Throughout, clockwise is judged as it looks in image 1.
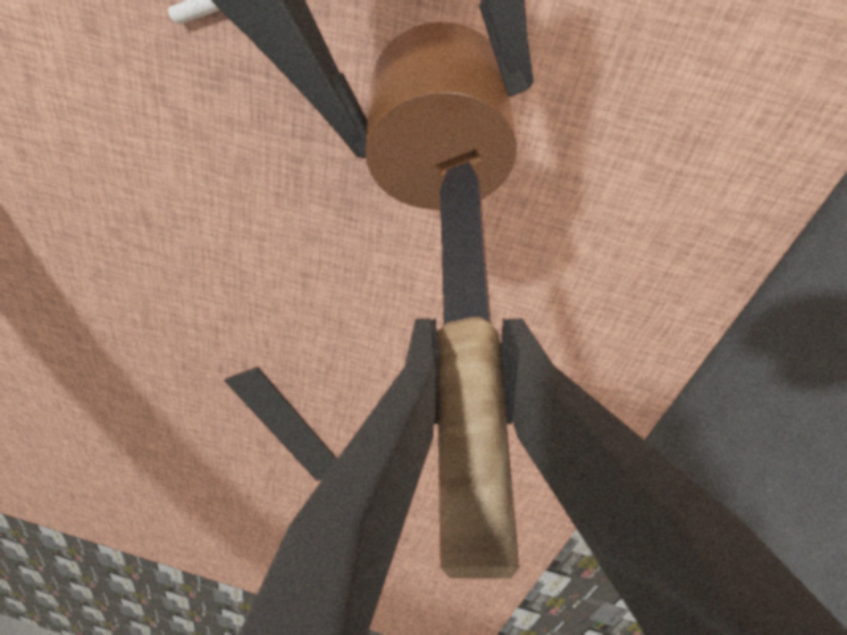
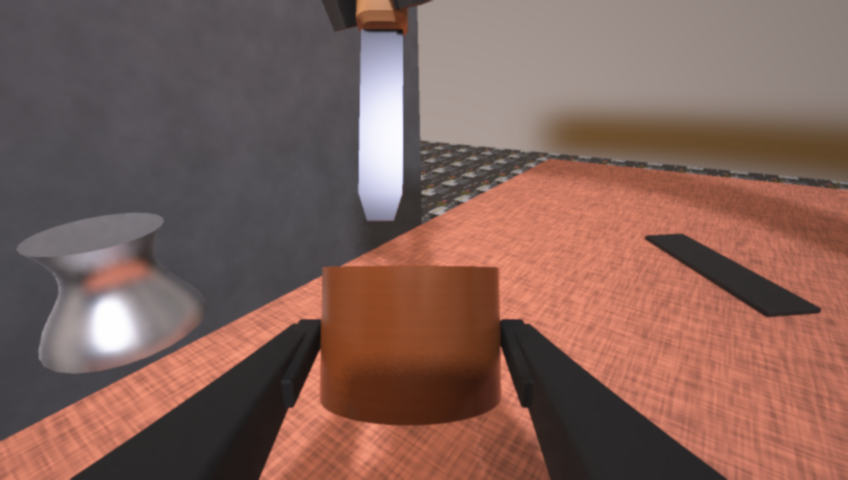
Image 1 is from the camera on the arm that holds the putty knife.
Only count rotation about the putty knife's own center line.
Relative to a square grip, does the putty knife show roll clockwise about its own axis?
No
